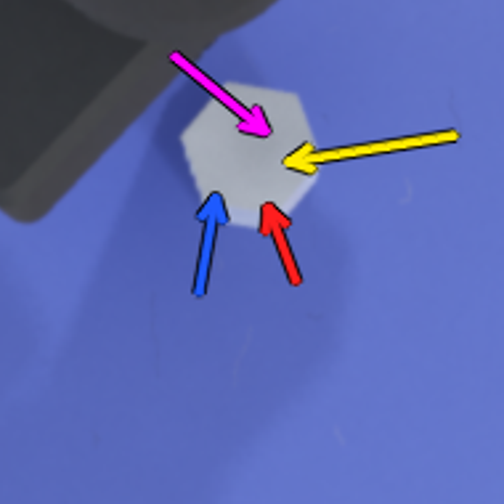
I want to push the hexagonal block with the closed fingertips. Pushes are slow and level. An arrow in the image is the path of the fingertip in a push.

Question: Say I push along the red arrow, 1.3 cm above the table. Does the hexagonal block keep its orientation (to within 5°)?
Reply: Yes.
